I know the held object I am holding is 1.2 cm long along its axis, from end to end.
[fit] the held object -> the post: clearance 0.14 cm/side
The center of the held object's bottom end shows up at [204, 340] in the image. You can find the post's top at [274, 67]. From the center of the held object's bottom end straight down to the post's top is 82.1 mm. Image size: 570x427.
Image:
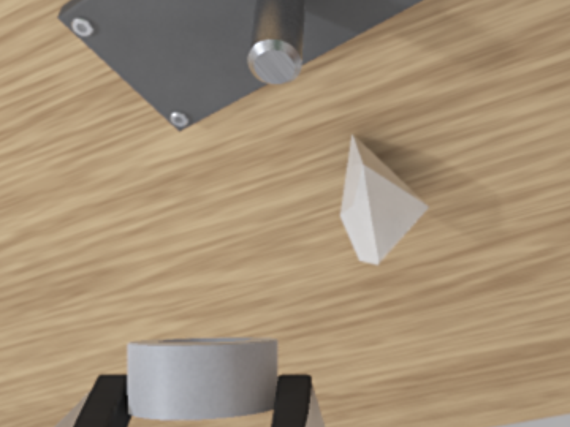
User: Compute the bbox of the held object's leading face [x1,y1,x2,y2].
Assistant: [127, 337, 277, 344]
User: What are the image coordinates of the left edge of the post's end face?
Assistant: [254, 63]
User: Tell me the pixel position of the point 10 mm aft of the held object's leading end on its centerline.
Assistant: [205, 396]
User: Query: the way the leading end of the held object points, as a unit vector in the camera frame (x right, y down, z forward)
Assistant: [-0.01, -1.00, 0.02]
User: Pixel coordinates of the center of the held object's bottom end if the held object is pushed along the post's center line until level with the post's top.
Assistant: [244, 55]
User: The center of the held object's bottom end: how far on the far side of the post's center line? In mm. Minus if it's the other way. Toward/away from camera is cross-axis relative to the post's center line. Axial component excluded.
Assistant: -1.9
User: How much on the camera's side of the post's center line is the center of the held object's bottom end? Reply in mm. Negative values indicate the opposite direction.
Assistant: 1.9
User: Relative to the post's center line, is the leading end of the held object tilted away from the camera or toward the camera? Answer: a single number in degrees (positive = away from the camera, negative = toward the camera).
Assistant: -33
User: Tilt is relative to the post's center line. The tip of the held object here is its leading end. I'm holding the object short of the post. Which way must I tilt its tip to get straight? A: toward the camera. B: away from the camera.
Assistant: B
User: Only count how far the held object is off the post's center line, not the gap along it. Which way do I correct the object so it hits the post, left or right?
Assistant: right
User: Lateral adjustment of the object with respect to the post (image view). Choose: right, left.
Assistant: Right
